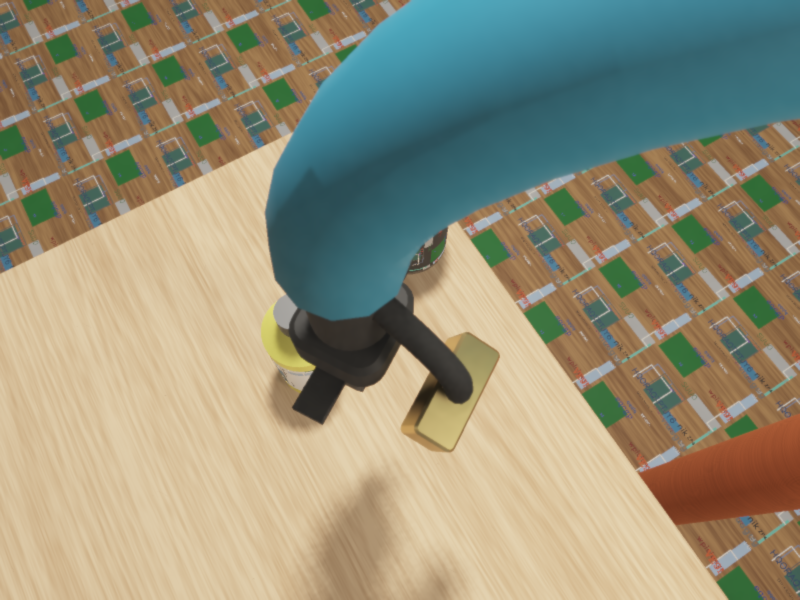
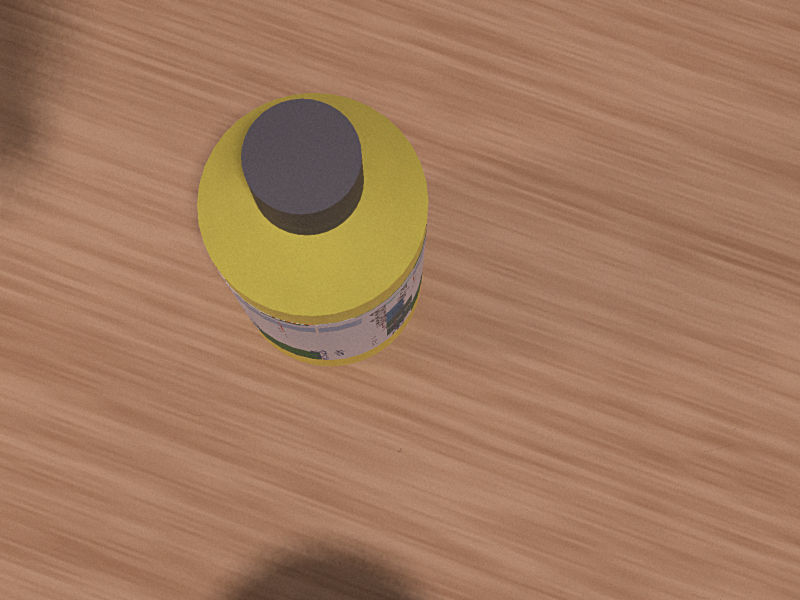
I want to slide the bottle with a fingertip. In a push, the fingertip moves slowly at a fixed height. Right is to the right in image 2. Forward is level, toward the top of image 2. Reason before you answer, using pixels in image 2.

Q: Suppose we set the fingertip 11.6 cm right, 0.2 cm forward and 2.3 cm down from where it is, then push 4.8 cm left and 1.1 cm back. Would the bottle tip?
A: Center of mass: (321, 237)
Path: (476, 140) to (282, 183)
The push is 11.4 cm up, and the edge of the base is 3.0 cm past the center of mass.
Tipping takes table friction over about 0.3, and most tables have more.
Answer: Yes
